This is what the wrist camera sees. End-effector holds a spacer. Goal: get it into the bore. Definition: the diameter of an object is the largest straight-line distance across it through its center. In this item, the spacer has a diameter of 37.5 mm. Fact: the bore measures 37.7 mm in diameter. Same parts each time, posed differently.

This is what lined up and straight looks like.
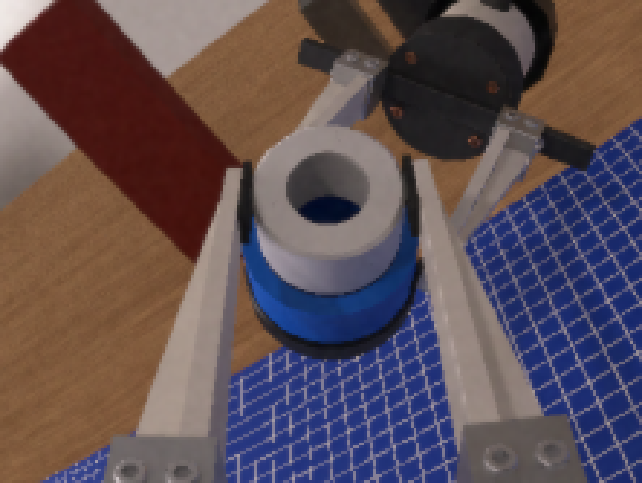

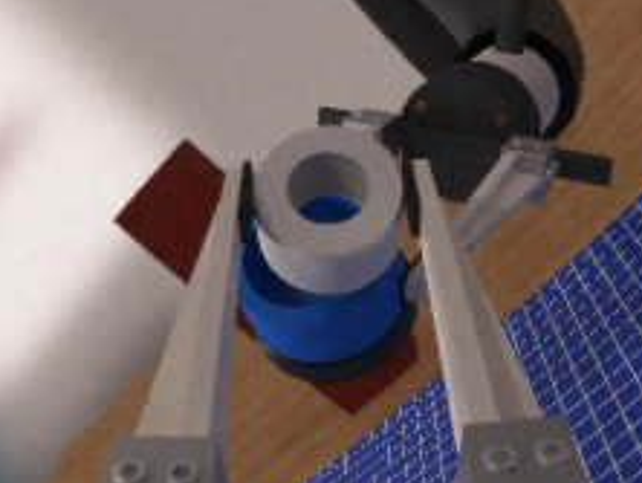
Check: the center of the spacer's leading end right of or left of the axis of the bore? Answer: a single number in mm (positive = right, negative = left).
7

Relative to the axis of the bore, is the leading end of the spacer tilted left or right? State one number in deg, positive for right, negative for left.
-8

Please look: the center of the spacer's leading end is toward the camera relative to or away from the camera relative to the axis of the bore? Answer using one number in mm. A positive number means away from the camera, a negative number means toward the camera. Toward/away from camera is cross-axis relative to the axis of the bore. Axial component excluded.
-3

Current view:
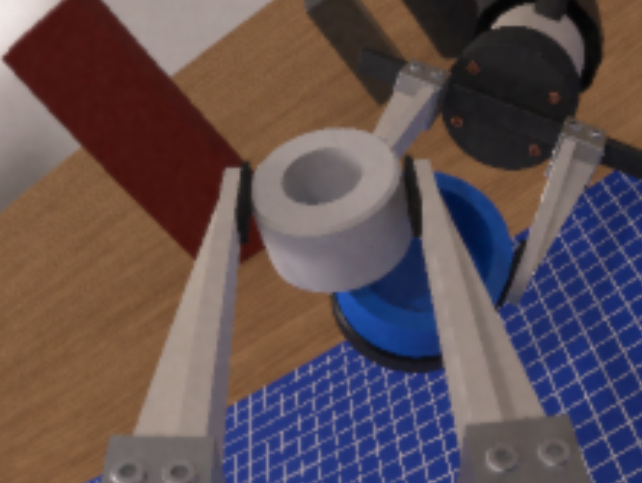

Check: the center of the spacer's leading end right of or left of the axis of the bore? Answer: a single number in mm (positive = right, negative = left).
-22

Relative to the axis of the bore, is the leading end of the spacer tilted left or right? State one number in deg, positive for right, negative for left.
13

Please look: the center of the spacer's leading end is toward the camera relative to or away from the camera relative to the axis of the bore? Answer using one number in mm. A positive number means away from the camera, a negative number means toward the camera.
-2
